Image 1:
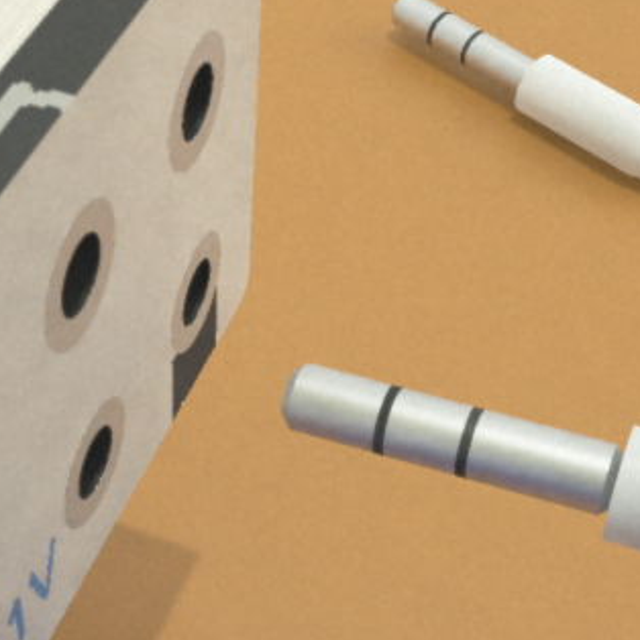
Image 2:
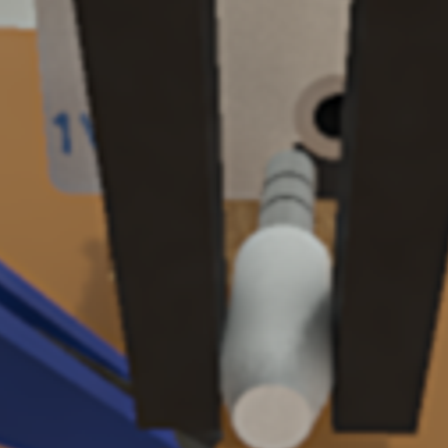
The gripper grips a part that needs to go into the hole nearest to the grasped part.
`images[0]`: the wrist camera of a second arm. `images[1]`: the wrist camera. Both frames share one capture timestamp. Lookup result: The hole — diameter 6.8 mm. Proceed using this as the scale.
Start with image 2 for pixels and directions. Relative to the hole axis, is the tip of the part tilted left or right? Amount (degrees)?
1° right
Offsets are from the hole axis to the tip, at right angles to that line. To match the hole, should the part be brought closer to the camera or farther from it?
Closer
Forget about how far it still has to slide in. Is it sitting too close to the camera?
No
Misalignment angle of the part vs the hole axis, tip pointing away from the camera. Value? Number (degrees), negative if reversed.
4
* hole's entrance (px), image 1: [196, 292]
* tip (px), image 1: [290, 393]
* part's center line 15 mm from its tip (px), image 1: [448, 436]
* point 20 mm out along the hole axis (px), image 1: [398, 353]
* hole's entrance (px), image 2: [338, 117]
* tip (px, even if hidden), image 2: [289, 171]
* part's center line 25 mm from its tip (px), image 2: [284, 251]
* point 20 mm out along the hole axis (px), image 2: [341, 180]
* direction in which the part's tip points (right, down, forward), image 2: [0.06, -0.49, 0.87]
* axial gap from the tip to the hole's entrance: 11.9 mm
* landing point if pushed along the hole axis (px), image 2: [291, 134]
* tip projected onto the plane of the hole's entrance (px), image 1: [170, 356]
